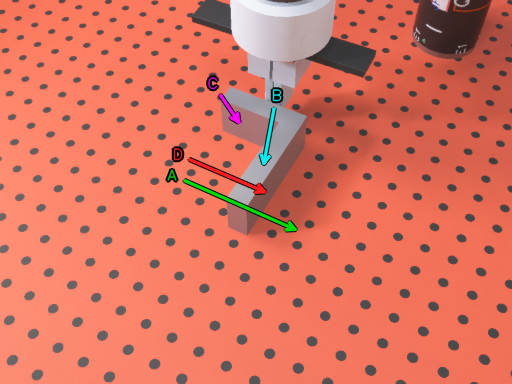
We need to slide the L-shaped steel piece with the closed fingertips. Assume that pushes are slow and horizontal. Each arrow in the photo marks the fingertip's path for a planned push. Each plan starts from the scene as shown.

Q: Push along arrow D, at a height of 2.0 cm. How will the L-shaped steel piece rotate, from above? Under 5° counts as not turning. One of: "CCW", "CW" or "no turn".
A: CCW

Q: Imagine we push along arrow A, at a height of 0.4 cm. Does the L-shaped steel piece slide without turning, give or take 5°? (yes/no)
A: no
